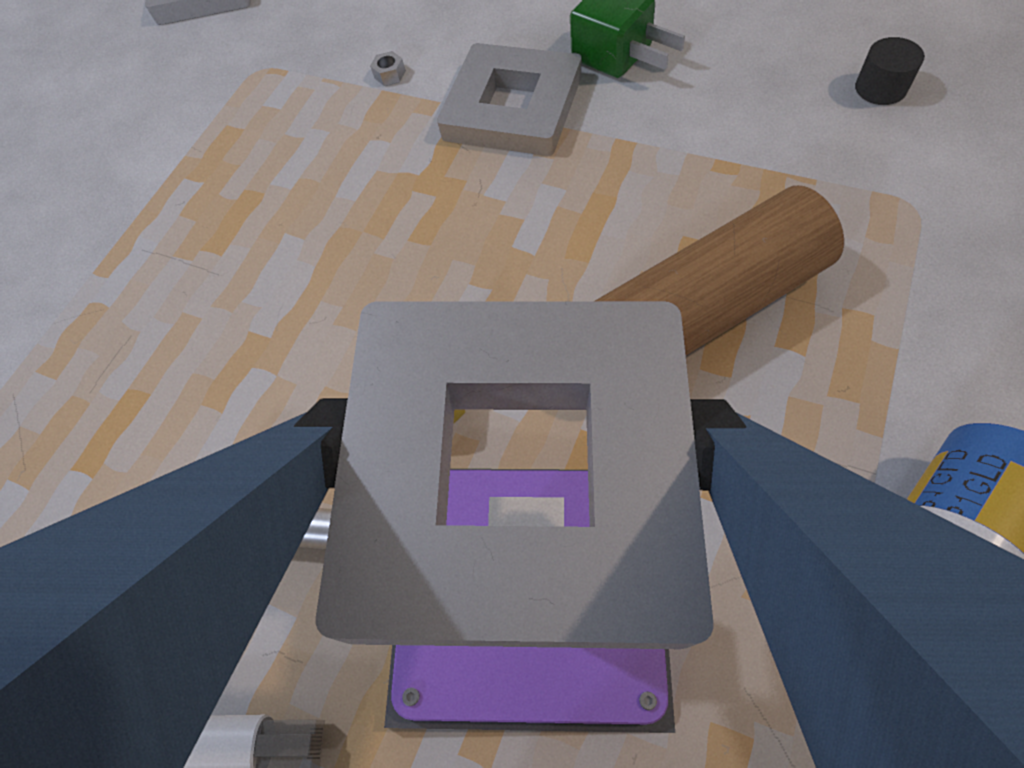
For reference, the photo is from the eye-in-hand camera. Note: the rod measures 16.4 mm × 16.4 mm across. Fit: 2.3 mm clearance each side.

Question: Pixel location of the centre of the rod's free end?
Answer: (526,534)
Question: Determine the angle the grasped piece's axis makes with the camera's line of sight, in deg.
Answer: 18
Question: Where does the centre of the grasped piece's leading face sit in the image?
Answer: (518,473)
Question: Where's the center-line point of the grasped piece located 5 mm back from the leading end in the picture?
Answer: (517,462)
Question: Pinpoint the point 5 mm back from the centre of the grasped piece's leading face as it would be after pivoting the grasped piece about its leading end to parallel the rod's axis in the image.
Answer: (517,462)
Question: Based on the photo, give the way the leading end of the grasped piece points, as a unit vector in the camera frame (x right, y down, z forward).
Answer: [0.02, 0.44, 0.90]
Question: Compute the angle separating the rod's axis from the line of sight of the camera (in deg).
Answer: 13
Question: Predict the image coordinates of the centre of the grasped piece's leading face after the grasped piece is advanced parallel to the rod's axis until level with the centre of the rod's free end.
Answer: (525,538)
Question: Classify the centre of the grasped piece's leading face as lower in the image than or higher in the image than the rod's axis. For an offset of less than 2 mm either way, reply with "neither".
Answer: neither
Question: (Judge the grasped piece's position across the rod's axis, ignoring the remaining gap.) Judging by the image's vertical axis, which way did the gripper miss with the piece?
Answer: Down
